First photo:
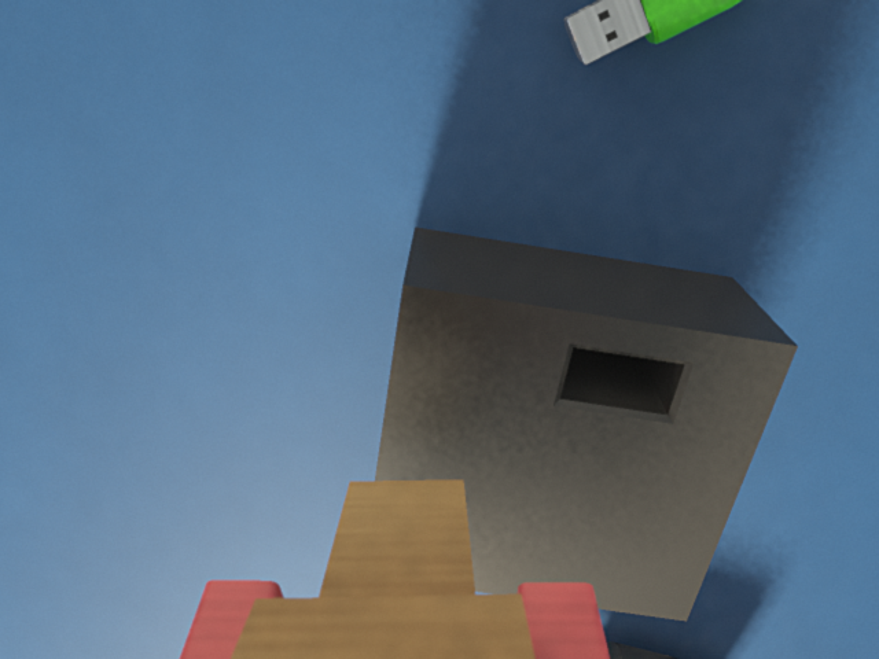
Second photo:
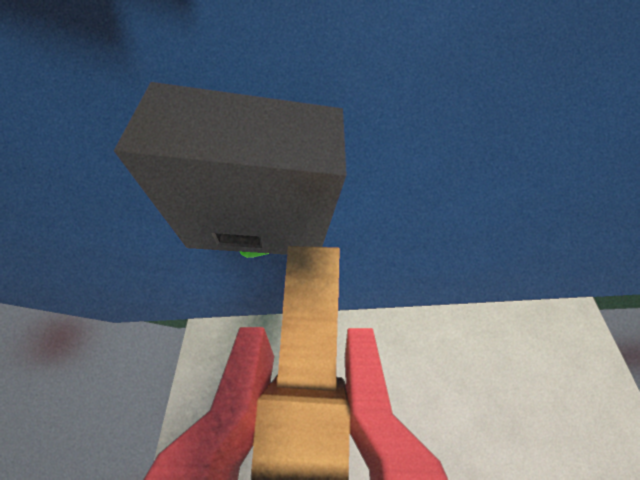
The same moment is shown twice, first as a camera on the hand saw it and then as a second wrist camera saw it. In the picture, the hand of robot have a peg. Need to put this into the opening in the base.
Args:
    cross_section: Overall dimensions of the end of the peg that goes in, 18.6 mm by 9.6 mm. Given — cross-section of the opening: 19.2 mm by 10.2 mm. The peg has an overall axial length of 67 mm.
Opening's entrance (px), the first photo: [622, 384]
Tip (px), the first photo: [407, 506]
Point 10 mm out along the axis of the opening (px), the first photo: [635, 415]
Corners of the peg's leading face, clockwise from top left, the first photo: [349, 480], [463, 478], [463, 532], [352, 534]
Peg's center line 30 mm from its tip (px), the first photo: [399, 613]
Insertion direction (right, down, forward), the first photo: [0.03, -0.42, 0.91]
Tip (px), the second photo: [314, 249]
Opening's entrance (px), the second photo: [238, 241]
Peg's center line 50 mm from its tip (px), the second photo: [306, 397]
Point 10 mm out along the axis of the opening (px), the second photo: [234, 260]
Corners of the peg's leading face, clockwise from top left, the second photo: [288, 245], [339, 247], [338, 252], [291, 251]
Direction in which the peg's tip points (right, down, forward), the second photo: [0.04, -0.97, 0.25]
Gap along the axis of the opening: 12.3 mm
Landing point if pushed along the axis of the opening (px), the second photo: [314, 221]
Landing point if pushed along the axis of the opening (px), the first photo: [412, 463]
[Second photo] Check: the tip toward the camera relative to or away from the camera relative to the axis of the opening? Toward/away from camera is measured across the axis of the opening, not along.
Toward
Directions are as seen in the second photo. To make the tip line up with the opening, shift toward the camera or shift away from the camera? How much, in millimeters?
Away, 24.4 mm
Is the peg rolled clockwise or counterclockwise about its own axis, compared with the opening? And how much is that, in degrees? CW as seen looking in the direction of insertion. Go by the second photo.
Counterclockwise, 9.7 degrees
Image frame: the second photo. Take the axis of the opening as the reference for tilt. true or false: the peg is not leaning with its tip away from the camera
true
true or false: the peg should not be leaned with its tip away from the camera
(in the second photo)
false
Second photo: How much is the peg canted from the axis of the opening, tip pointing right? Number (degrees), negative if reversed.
-0.7
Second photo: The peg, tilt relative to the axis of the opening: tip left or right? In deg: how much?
Left, 0.7 degrees
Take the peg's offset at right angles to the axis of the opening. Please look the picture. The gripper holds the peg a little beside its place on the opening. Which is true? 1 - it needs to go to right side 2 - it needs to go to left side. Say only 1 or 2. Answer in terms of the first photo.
1
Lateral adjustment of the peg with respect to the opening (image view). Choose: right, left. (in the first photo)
Right
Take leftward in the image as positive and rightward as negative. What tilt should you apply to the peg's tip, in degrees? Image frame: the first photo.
-4.1°
